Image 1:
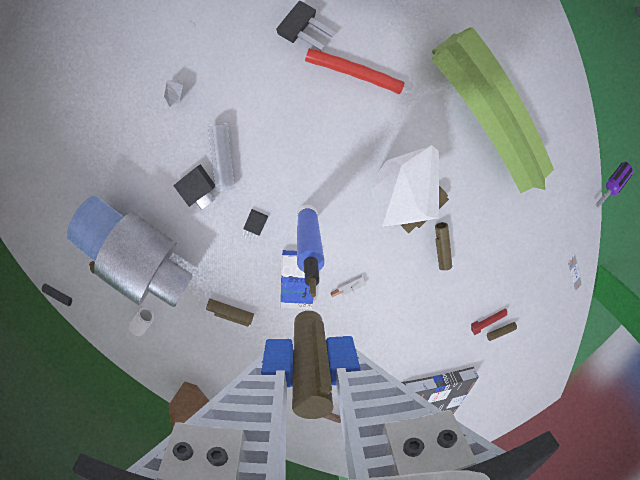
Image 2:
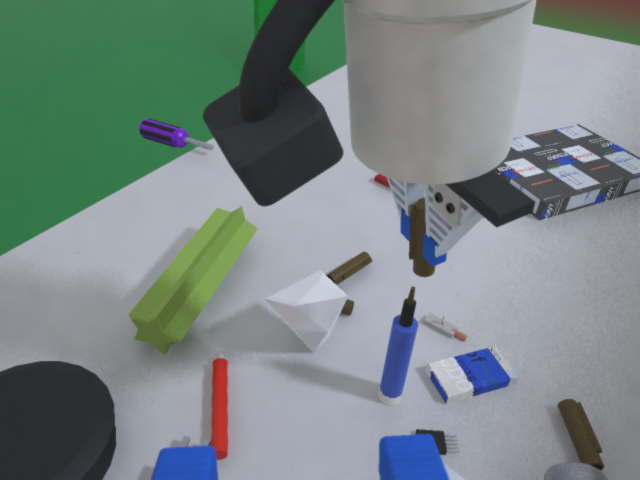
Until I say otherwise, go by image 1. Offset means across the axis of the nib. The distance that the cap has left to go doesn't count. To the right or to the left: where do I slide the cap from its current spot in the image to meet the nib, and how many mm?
To the right, 2.7 mm
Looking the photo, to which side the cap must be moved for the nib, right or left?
Right
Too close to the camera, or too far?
Too far.
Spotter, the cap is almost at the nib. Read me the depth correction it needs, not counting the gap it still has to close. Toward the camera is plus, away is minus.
+2.0 mm
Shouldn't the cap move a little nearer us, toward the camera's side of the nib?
Yes
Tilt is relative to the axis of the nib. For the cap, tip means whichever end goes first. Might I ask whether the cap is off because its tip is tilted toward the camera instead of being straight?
No
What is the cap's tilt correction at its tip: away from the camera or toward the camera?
The tip needs 9° toward the camera.
